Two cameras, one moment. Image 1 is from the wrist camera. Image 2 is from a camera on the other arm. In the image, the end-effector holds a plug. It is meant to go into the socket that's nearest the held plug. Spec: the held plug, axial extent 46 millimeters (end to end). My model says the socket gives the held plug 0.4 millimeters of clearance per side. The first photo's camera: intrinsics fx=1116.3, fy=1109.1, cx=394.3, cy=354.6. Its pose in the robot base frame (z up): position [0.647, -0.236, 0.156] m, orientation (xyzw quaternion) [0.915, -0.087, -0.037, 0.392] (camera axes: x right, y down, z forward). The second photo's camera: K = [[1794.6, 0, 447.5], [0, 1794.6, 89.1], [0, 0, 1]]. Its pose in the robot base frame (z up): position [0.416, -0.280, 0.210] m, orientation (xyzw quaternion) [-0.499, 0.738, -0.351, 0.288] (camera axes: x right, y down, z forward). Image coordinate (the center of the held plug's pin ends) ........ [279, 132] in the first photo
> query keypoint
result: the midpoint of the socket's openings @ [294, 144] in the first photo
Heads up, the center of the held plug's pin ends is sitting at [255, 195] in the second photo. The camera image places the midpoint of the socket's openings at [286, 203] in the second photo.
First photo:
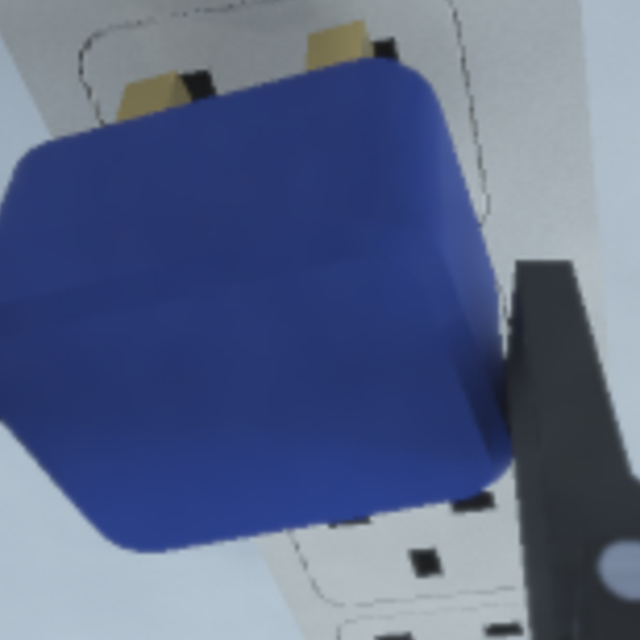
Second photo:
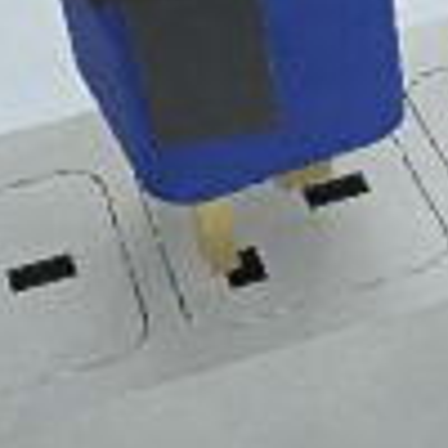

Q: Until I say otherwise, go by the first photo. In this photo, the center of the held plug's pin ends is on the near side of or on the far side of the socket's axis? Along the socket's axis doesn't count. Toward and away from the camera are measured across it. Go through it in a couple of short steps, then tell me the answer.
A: The first photo: tip at [279, 132], socket at [294, 144]
The second photo: tip at [255, 195], socket at [286, 203]
Let g be the gap along the axis, d the offset away from the first photo's camera, and s the offset to the right in the first photo
s ≈ -2.0 mm
In the first photo it looks -1.2 mm out along the axis: 0.59 g + 0.81 d + 0.01 s = -1.2
In the second photo it looks 1.9 mm out along the axis: 0.78 g - 0.12 d + 0.62 s = 1.9
Solving: g = 3.4 mm, d = -3.9 mm
Answer: Near side
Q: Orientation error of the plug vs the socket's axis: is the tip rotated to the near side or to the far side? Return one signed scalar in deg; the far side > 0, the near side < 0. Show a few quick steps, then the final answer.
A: If it were straight, the plug would be seen about 35° from end-on
It's seen about 35° from end-on
Its back end leans 35 - 35 = 0°
Answer: 0
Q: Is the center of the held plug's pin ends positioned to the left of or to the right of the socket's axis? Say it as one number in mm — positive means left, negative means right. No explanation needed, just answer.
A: 2.0
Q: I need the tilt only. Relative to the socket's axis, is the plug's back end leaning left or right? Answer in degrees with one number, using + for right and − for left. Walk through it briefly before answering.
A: Tip at [279, 132]
30 mm back along its center line: [257, 307]
If it were straight, that would be at [257, 307]
The difference has a component of 0.0 px left
At about 10.12 px/mm, that's 0.0 / 10.12 = 0.0 mm
Its back end leans asin(0.0 / 30) = 0° that way
Answer: 0
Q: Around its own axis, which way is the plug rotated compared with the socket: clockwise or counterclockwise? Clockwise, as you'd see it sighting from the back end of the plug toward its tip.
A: Counterclockwise
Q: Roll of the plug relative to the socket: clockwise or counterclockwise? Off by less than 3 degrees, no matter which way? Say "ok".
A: Counterclockwise
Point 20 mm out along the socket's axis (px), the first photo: [283, 251]
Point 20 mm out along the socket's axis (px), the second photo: [268, 94]
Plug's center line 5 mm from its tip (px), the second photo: [250, 168]
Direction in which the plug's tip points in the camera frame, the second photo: [0.08, 0.80, 0.59]
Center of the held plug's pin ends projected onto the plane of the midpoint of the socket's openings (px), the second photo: [258, 213]
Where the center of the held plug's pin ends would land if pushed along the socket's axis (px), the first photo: [281, 115]
